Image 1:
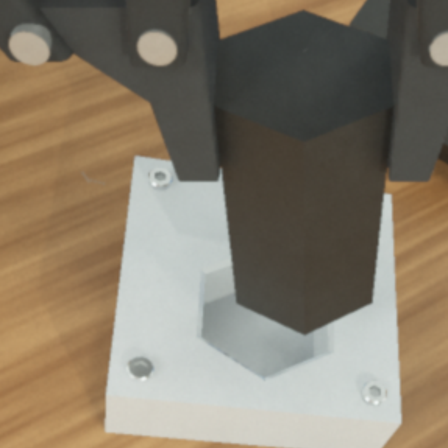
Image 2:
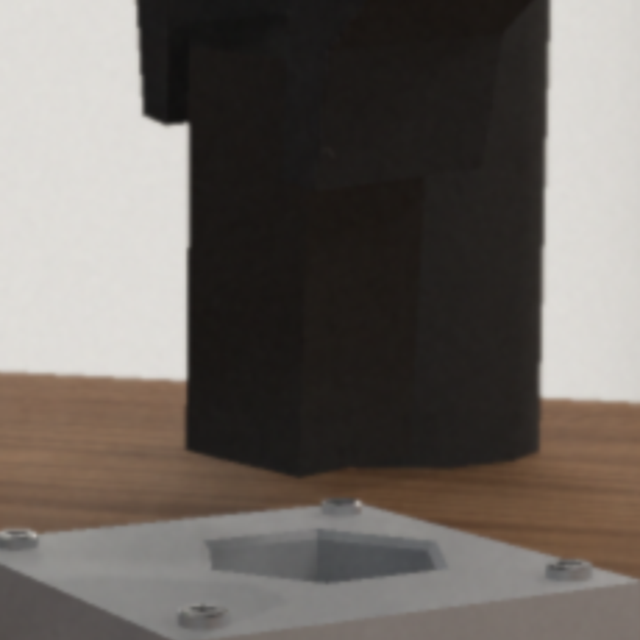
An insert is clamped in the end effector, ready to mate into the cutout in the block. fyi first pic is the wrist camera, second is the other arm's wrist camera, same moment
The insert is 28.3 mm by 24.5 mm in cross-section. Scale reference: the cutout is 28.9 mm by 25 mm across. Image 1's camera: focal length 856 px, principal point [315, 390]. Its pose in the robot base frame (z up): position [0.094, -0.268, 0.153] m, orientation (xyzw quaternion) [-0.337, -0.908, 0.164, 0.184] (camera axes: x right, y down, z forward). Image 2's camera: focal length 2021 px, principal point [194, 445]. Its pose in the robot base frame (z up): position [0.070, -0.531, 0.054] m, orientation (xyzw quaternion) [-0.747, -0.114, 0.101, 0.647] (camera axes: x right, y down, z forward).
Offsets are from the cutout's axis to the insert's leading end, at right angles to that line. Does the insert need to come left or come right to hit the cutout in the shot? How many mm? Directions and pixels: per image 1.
Left, 4.1 mm
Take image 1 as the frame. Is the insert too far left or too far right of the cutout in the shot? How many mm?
Right, 4.1 mm
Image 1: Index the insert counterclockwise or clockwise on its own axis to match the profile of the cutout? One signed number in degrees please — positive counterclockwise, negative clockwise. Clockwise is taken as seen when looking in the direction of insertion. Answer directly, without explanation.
0
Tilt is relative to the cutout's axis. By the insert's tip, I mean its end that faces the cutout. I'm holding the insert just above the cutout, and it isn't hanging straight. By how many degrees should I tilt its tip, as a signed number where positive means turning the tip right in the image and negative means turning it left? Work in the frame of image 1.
-14°
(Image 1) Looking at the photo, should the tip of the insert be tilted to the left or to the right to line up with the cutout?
To the left.
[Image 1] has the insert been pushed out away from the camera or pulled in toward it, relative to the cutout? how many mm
pushed out away from the camera, 1.8 mm
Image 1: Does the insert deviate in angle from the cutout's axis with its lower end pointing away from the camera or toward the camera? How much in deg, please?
2 degrees toward
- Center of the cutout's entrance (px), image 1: [267, 310]
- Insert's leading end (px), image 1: [304, 273]
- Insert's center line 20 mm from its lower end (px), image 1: [304, 195]
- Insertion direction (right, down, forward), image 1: [-0.22, 0.42, 0.88]
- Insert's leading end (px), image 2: [296, 429]
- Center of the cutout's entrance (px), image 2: [321, 554]
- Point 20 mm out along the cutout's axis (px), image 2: [322, 376]
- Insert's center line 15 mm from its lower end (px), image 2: [300, 302]
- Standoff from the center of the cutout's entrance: 13.6 mm
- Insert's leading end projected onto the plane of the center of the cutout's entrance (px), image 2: [295, 548]
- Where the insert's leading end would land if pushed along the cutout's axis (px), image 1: [289, 310]
